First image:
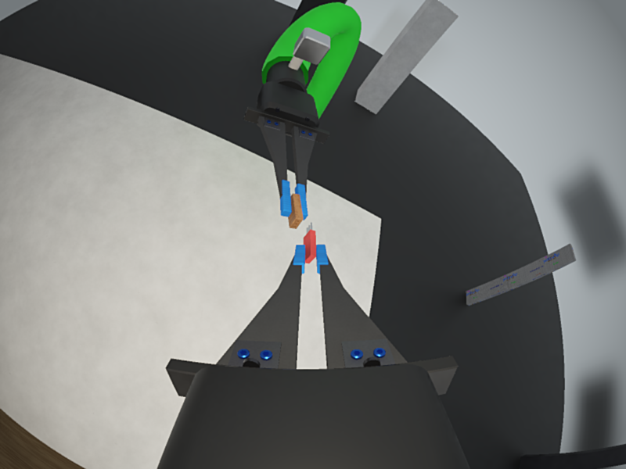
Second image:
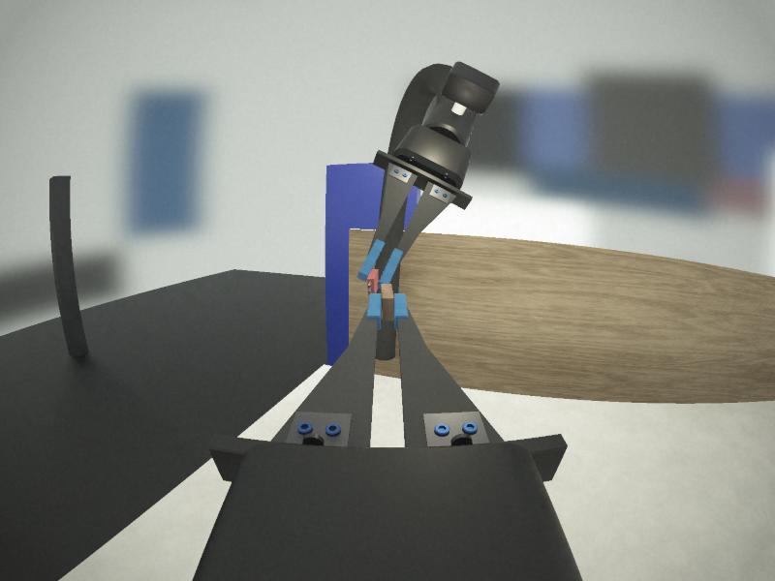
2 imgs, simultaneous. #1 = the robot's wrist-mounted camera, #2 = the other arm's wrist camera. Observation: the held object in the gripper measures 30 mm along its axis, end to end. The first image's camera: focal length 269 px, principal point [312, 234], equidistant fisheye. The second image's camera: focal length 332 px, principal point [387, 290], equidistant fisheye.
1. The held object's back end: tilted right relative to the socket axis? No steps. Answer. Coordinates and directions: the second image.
yes
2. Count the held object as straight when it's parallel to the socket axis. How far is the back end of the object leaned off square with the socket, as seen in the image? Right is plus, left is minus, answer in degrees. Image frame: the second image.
8°
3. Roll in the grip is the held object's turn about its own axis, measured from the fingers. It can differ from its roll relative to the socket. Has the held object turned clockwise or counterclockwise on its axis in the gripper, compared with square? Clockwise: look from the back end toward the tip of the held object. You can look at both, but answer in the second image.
clockwise
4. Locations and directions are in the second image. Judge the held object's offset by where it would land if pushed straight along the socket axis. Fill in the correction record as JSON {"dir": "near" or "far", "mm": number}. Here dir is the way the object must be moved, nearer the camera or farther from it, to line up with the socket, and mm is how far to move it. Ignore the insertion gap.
{"dir": "far", "mm": 1.6}
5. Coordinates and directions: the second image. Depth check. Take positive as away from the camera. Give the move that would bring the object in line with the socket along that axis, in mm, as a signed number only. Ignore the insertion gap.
+1.6
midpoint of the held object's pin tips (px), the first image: [309, 225]
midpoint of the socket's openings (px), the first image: [296, 224]
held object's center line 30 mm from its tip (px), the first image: [309, 259]
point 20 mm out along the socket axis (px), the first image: [299, 247]
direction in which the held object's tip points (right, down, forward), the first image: [-0.02, -0.82, 0.57]
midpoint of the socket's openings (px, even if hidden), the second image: [386, 293]
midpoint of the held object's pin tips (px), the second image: [369, 292]
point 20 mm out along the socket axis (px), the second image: [385, 283]
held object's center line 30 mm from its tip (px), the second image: [375, 277]
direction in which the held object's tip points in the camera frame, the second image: [-0.09, 0.33, -0.94]
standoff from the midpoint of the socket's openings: 0.0002 m
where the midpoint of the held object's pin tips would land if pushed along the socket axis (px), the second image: [369, 292]
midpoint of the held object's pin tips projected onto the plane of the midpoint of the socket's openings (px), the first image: [309, 225]
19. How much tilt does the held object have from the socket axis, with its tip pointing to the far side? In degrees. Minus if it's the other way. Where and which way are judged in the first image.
4
